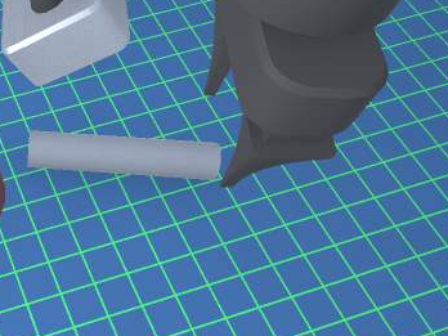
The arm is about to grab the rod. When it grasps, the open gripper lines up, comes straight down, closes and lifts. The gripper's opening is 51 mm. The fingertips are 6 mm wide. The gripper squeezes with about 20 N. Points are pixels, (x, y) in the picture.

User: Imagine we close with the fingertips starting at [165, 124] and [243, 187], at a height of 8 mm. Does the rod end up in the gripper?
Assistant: No.
